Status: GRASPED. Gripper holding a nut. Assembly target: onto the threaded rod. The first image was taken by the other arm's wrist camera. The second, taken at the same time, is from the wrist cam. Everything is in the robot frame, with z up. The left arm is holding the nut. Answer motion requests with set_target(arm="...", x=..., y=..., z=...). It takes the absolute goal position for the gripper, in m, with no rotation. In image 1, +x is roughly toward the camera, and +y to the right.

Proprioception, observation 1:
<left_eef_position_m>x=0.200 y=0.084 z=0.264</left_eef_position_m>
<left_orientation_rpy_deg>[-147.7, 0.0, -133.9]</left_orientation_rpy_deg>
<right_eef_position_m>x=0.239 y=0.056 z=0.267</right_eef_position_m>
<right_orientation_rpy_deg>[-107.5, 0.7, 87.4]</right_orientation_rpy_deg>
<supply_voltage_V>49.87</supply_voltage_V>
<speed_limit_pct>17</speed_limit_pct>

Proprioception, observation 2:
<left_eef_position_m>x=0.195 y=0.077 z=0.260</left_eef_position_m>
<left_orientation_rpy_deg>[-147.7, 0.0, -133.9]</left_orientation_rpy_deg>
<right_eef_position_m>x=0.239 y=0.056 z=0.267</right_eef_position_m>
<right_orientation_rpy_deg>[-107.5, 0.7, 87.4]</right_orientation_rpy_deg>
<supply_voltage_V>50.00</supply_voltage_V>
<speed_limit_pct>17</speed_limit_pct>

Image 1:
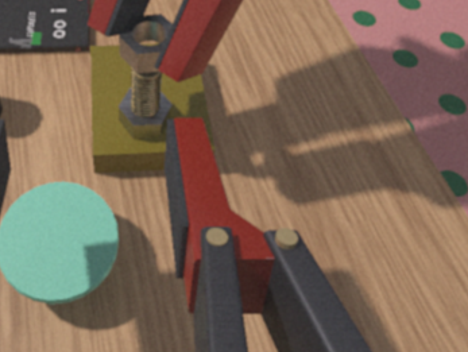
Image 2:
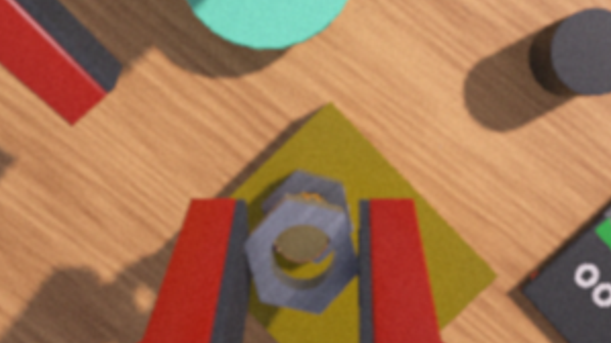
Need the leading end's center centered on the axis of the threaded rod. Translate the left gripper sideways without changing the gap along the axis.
set_target(arm="left", x=0.197, y=0.076, z=0.260)
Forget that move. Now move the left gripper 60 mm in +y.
set_target(arm="left", x=0.195, y=0.137, z=0.260)
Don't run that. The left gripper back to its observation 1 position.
set_target(arm="left", x=0.200, y=0.084, z=0.264)
